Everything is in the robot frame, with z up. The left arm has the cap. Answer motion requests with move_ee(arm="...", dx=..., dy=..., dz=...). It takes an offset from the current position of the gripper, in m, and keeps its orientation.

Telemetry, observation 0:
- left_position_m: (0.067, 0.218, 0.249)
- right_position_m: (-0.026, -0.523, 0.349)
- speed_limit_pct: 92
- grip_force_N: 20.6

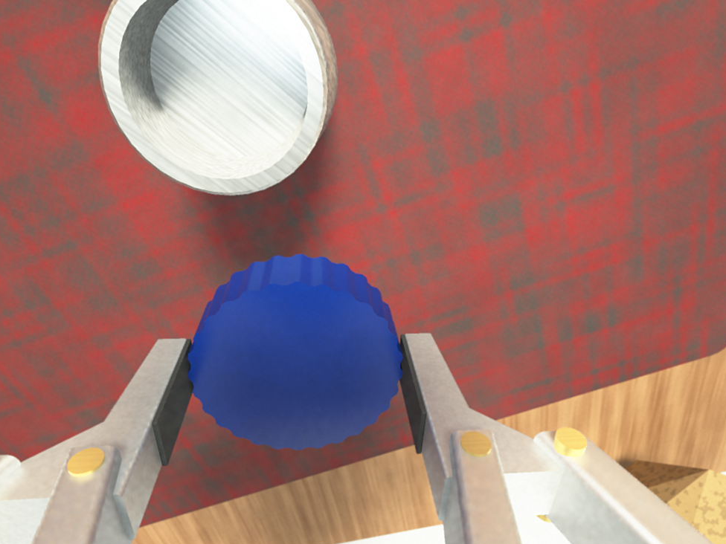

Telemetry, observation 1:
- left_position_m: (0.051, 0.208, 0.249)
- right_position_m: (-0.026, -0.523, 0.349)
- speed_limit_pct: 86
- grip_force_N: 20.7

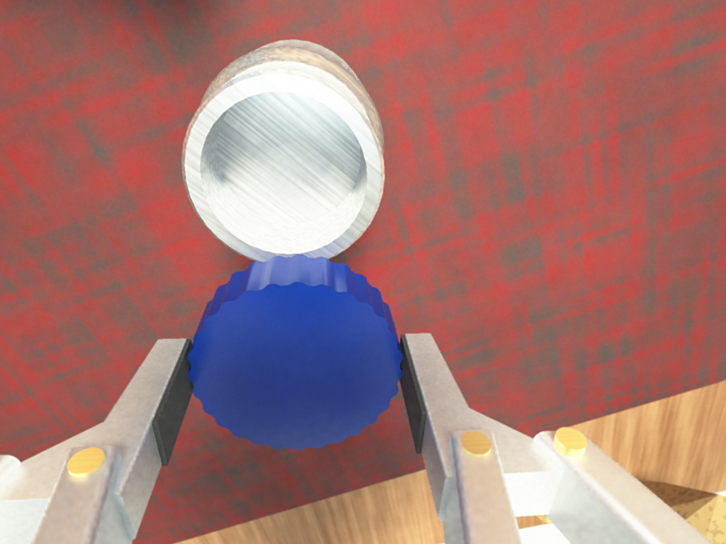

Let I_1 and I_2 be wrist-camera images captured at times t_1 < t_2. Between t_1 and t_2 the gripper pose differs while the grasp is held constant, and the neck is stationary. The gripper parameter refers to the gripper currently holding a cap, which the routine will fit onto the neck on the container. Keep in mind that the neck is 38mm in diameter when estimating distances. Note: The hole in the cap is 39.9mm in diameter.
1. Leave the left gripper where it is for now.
move_ee(arm="left", dx=0.000, dy=0.000, dz=0.000)

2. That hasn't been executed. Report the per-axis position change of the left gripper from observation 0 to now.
(-0.016, -0.010, 0.000)
